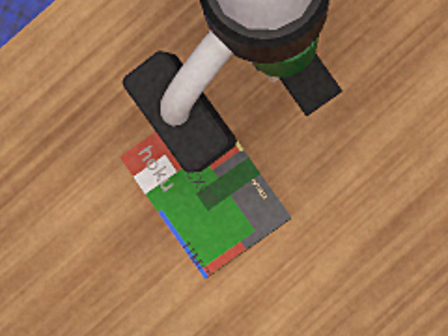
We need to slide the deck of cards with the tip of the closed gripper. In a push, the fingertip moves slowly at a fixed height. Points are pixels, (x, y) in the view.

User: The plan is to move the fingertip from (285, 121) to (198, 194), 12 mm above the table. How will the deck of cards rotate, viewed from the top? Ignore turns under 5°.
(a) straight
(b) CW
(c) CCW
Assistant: a
